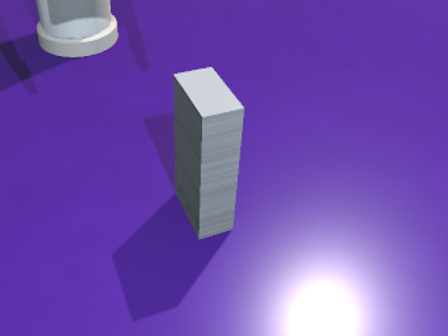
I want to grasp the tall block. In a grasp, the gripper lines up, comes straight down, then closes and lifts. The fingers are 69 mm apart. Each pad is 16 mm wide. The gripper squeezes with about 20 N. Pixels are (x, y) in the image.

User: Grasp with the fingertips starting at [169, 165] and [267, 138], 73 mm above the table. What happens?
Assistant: It's held firmly, and lifts cleanly.
